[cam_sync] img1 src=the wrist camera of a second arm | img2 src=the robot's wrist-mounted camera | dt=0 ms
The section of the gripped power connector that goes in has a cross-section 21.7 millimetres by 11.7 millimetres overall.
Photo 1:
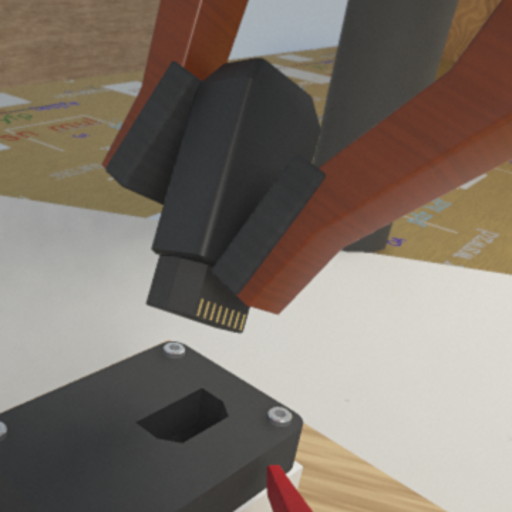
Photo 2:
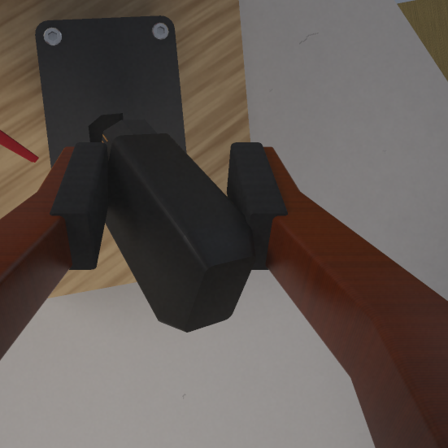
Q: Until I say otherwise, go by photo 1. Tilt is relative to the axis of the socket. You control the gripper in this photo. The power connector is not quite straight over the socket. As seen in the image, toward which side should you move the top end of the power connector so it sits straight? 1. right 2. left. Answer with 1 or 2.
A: 2
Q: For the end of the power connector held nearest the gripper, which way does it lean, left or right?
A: right
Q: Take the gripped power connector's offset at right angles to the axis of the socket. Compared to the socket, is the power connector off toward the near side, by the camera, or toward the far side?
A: Toward the far side, 1.1 mm.
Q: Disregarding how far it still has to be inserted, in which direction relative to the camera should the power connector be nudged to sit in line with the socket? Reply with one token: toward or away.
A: toward
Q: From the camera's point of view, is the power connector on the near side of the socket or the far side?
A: The far side.
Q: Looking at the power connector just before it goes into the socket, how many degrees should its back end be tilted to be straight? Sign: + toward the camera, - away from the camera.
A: +32.5°
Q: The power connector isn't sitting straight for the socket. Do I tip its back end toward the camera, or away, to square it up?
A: Toward
